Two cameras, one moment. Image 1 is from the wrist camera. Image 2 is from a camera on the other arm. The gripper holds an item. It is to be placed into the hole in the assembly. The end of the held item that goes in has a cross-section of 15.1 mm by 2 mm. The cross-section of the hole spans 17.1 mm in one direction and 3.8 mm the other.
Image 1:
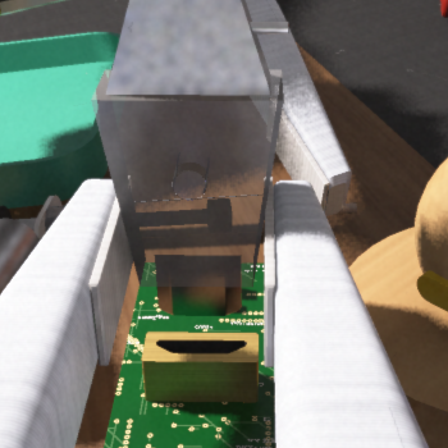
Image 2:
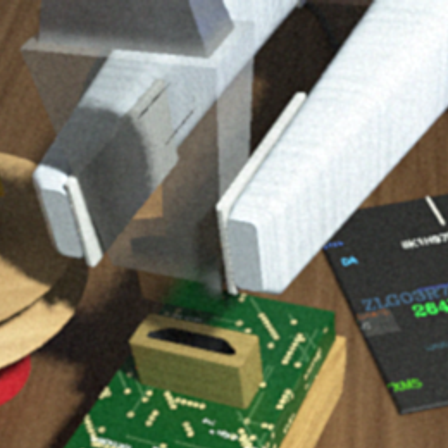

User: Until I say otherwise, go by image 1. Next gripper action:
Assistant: It's lined up and straight, so slide it straight in.
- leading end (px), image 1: (199, 312)
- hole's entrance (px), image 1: (201, 346)
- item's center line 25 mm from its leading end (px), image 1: (194, 193)
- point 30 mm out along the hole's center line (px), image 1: (195, 209)
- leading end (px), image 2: (186, 303)
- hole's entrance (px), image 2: (193, 339)
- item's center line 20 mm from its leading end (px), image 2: (166, 198)
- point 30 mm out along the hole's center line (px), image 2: (164, 187)
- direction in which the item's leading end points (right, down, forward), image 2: [0.13, 0.64, 0.76]
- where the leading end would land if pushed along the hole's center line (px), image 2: (193, 339)
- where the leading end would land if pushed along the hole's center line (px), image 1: (201, 346)
